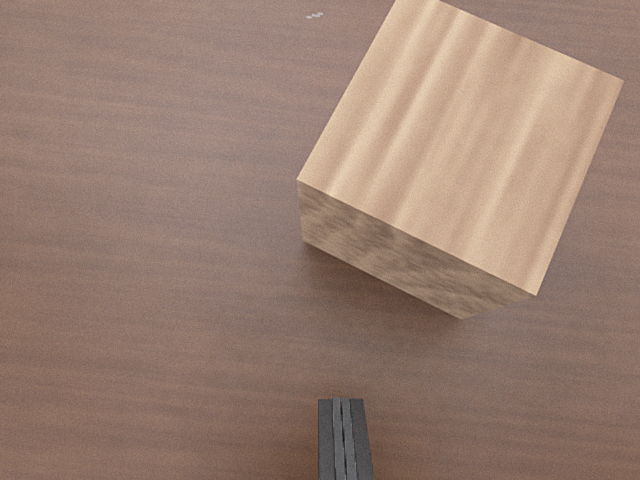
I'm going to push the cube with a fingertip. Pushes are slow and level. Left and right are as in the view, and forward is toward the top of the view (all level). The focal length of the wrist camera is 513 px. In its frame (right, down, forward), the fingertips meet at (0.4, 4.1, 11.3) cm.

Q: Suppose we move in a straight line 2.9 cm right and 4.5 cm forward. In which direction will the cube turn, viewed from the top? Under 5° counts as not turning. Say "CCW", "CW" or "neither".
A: CCW
